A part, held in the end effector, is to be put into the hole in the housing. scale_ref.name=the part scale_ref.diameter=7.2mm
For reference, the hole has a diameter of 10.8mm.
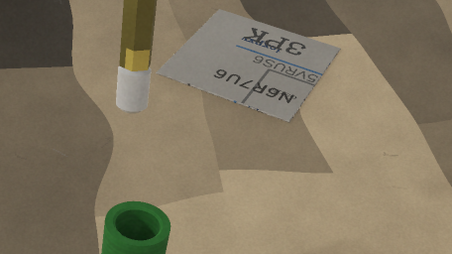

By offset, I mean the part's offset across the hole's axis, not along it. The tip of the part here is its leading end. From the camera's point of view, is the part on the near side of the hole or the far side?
The far side.

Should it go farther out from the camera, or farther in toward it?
Farther in toward the camera, 13.5 mm.

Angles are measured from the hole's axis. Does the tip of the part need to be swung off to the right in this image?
No.

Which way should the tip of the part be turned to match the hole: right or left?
Left

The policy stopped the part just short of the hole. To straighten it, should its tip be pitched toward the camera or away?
Its tip should be pitched away from the camera.

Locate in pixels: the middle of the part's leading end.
(131, 108)

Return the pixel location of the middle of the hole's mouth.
(137, 222)

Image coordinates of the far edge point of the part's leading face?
(132, 102)

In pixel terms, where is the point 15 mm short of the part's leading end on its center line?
(136, 43)

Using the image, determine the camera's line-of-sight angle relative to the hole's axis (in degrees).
48

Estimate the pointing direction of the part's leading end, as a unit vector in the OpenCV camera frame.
[-0.07, 0.75, 0.65]

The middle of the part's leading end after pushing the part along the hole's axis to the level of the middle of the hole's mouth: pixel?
(121, 184)

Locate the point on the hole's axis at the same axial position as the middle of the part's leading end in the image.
(149, 145)

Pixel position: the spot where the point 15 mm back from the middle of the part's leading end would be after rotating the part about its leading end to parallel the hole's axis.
(139, 46)

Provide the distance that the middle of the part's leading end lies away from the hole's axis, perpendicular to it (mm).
14.4
